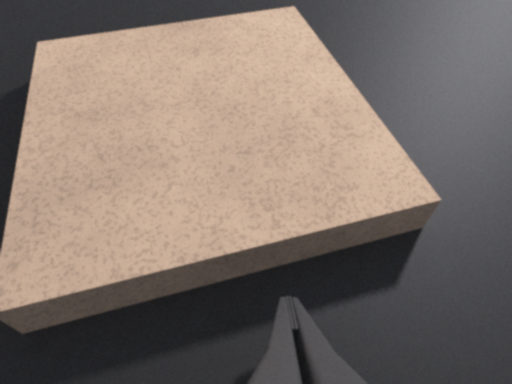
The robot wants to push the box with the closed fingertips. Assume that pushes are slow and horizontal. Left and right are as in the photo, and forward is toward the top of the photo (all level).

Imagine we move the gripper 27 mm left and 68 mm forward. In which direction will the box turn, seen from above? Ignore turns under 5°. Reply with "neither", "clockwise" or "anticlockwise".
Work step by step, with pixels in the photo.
The push goes from (288, 312) to (222, 166).
In the photo, it goes mostly up.
The center of mass is at (199, 120).
The push's line passes through the center of mass.
Pushing up, through the center of mass, slides it with almost no turn.
Answer: neither
